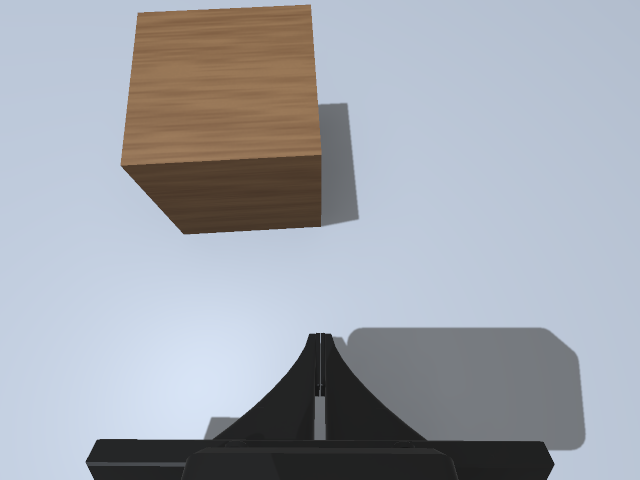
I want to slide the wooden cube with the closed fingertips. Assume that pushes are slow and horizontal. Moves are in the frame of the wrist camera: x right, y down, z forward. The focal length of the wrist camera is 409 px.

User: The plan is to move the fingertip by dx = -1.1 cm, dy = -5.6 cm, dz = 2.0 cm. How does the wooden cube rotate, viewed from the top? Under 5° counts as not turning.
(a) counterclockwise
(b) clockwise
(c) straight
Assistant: a

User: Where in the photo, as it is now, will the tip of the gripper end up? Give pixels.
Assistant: [290, 173]

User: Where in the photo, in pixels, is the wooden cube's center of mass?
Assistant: [240, 132]

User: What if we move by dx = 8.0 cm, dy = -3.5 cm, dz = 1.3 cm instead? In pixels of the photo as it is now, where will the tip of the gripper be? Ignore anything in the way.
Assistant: [545, 229]
